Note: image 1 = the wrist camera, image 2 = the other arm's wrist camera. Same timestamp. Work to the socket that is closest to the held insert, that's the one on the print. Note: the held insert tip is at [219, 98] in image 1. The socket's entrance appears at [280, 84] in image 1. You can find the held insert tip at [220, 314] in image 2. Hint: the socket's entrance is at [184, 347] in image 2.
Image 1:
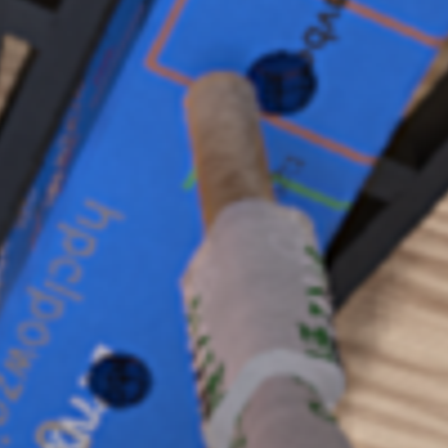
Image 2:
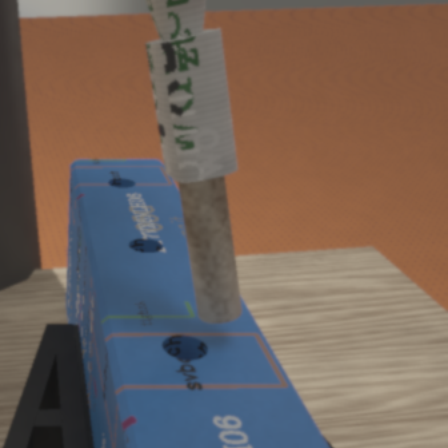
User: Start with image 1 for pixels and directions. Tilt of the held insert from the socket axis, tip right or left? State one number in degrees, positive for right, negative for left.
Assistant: -7.4

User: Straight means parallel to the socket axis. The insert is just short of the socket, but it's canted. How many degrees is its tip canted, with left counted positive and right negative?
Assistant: +7.4°
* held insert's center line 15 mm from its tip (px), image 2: [200, 176]

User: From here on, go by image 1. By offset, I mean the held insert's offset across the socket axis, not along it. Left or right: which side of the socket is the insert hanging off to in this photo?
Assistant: left

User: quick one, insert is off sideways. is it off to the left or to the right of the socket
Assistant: to the left
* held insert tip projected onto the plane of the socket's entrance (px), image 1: [220, 78]
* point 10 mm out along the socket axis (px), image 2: [195, 262]
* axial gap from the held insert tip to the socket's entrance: 3.2 mm
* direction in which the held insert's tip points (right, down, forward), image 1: [-0.02, -0.67, 0.74]
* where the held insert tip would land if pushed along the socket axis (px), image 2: [216, 340]

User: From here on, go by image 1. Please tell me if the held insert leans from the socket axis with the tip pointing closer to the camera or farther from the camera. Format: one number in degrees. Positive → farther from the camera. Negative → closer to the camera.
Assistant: -12.9

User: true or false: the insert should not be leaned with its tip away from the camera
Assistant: false
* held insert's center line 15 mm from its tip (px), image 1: [245, 250]
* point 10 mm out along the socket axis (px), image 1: [281, 149]
